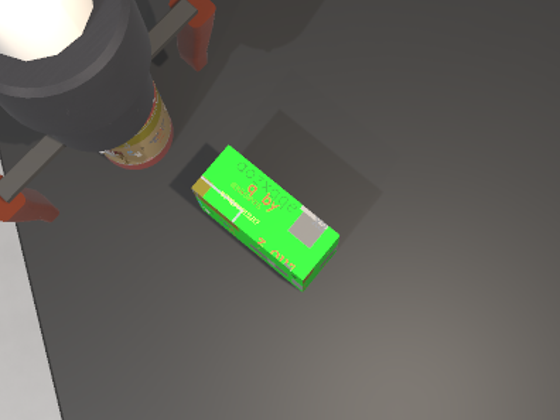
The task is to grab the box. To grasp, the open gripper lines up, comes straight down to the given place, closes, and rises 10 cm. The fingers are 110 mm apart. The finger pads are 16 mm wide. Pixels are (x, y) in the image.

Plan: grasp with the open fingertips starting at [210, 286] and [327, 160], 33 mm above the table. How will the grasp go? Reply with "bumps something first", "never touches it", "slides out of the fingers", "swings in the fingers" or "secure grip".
secure grip
